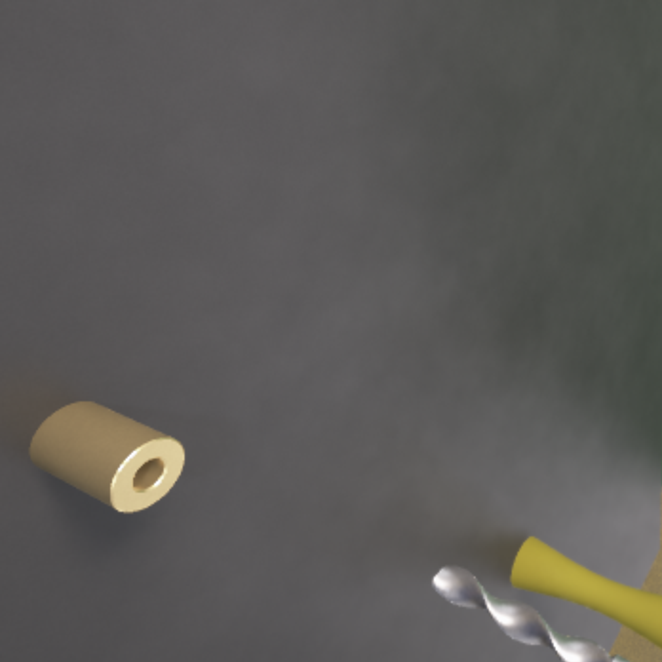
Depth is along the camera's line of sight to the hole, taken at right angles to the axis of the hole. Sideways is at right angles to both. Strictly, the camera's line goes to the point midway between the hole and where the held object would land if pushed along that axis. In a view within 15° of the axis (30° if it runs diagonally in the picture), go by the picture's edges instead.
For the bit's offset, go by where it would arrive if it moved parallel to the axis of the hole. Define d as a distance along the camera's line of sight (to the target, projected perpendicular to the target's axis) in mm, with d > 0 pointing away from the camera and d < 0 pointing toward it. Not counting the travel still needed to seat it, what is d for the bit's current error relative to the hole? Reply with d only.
5

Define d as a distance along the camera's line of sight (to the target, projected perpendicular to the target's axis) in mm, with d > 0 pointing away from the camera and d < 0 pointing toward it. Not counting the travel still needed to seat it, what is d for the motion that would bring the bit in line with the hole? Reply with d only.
-5

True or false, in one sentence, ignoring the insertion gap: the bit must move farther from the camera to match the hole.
False, it must not move farther from the camera.

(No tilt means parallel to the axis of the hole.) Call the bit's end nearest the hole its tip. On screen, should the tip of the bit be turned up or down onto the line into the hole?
down

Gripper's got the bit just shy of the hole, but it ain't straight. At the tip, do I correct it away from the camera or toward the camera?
Away

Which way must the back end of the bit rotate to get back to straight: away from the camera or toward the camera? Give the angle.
Toward the camera, 11°

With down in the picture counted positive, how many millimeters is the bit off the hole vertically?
-6 mm

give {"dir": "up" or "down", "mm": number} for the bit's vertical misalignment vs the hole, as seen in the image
{"dir": "up", "mm": 6}

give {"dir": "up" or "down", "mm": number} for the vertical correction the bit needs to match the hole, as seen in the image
{"dir": "down", "mm": 6}
